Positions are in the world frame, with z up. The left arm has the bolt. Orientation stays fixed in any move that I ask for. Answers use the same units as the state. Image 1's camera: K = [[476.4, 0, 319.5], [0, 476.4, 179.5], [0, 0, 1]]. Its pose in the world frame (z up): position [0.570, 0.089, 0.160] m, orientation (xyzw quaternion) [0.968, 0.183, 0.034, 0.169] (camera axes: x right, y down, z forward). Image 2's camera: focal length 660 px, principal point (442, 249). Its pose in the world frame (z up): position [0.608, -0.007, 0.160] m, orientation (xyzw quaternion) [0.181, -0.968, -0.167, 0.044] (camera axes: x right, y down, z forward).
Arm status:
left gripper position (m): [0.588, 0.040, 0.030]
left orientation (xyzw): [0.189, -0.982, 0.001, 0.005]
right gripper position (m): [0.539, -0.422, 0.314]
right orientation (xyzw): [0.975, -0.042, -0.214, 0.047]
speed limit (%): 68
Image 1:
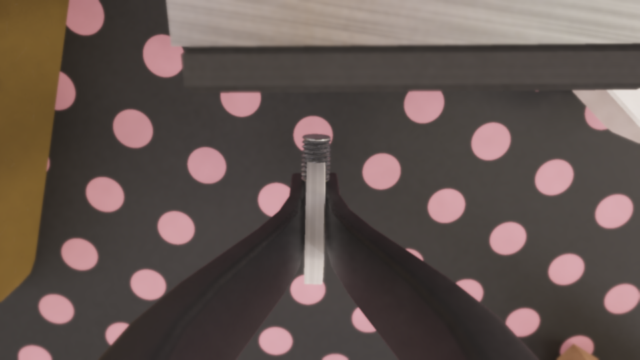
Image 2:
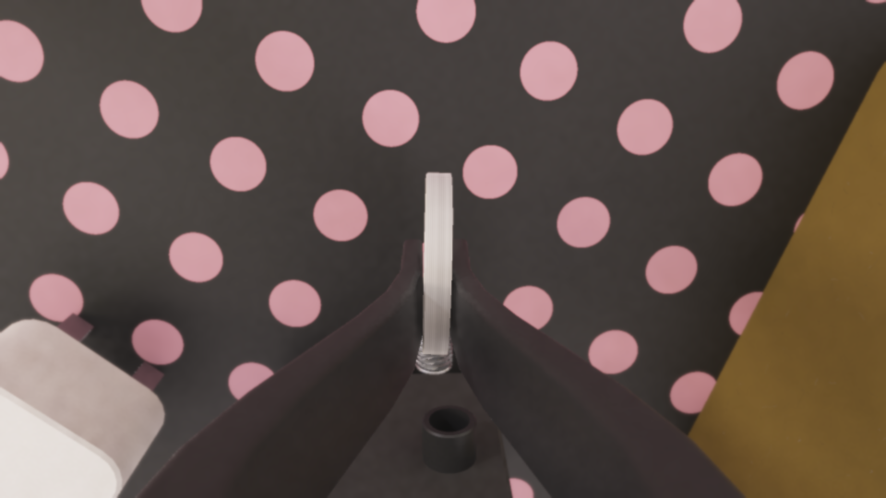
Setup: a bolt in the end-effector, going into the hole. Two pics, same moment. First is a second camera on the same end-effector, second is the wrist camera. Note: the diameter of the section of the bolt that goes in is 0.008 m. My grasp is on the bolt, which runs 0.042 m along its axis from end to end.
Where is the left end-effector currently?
[0.588, 0.040, 0.030]
